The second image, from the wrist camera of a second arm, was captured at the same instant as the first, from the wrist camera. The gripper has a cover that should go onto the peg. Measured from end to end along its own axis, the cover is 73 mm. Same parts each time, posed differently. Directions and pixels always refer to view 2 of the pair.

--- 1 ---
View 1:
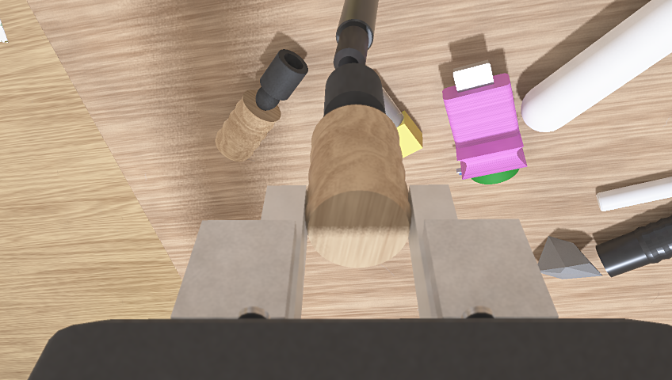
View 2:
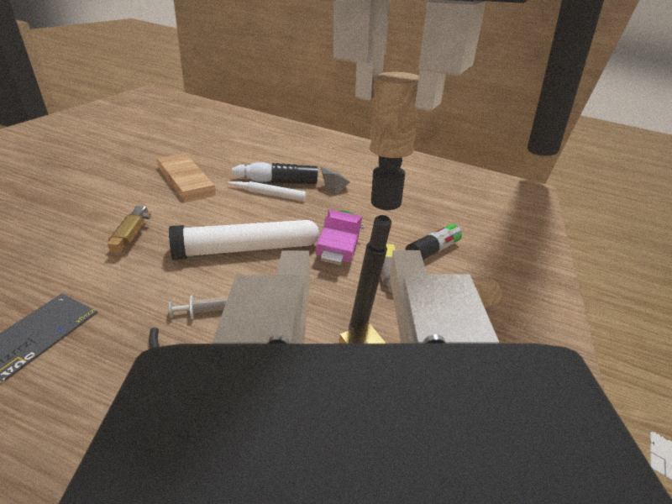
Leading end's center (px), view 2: (386, 202)
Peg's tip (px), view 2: (383, 217)
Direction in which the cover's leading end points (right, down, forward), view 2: [-0.01, 0.79, 0.61]

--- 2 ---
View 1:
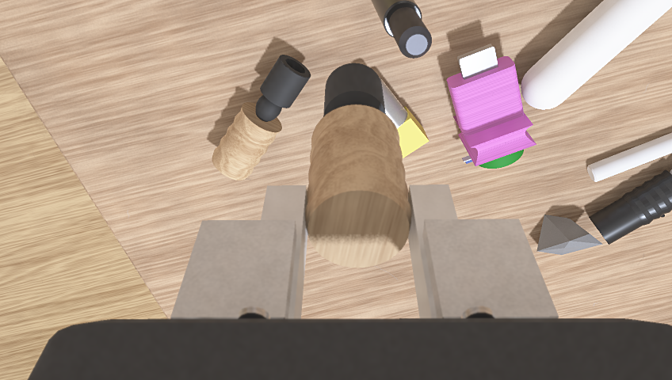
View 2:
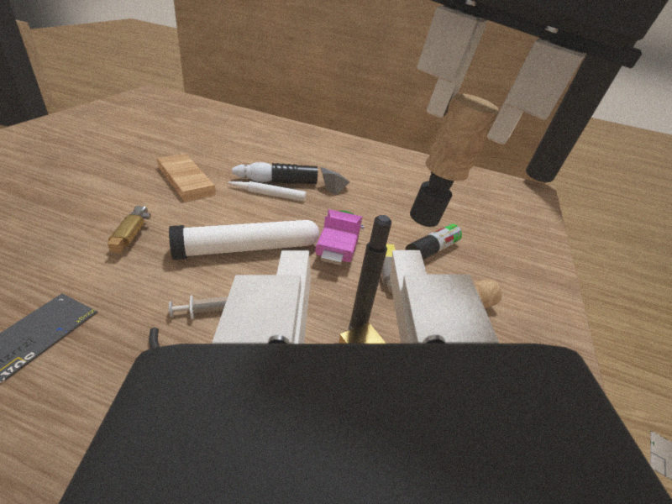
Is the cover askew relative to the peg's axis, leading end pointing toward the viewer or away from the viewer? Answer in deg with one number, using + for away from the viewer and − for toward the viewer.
2
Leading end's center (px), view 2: (424, 217)
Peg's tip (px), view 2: (383, 217)
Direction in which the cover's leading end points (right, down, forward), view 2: [-0.21, 0.73, 0.66]

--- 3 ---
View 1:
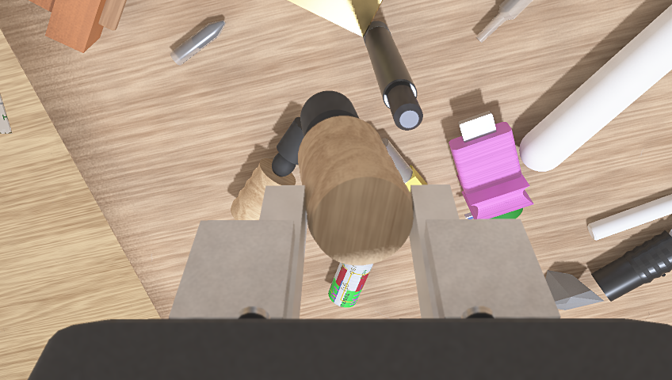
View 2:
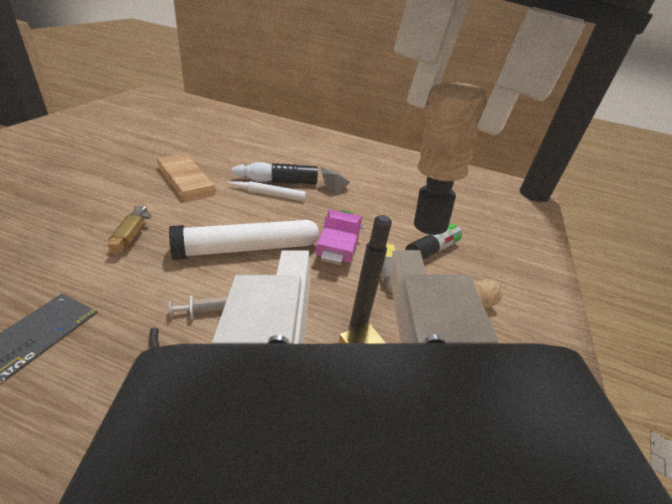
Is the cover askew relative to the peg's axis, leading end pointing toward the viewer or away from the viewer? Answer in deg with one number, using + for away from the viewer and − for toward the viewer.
4
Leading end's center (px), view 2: (430, 224)
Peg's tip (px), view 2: (383, 217)
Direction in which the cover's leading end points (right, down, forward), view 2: [-0.01, 0.76, 0.65]
